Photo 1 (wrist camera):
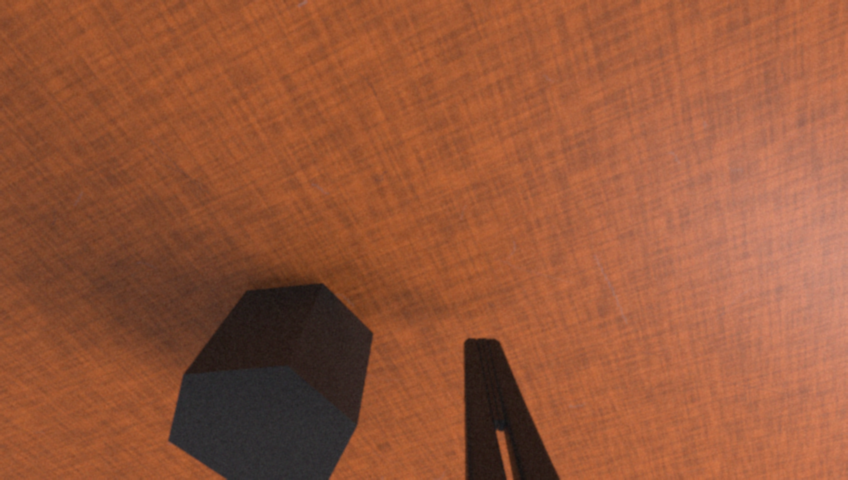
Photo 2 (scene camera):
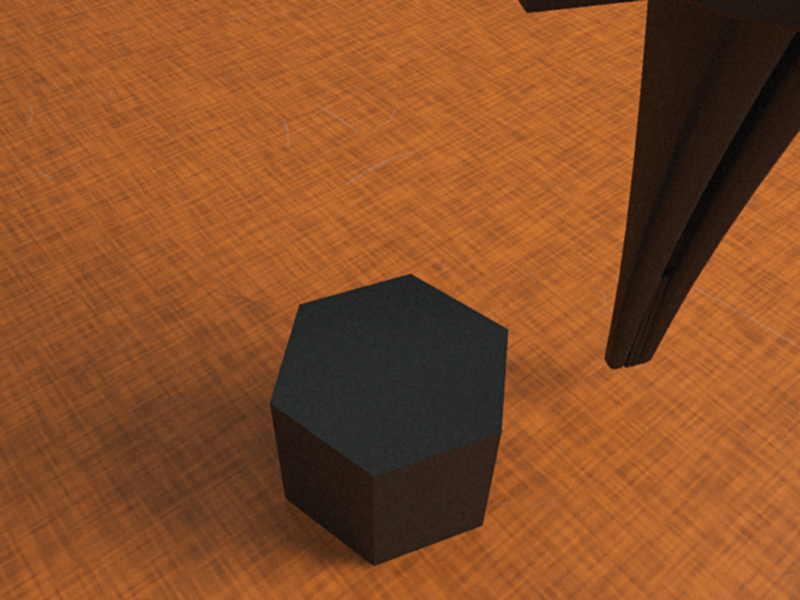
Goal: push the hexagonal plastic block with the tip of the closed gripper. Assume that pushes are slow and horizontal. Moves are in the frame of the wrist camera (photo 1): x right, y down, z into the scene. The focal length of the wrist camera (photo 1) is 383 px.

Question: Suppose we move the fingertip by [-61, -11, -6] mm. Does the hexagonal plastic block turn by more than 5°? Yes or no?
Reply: Yes

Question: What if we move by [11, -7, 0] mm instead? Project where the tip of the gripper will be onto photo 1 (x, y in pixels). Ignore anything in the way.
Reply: [510, 322]
